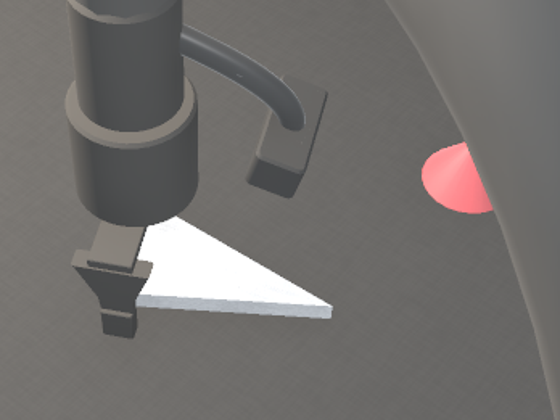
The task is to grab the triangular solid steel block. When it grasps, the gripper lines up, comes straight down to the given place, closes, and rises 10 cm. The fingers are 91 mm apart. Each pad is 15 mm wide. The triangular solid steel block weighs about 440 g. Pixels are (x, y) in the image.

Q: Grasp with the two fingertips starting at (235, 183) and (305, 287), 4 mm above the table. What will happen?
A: A finger hits the triangular solid steel block on the way in.
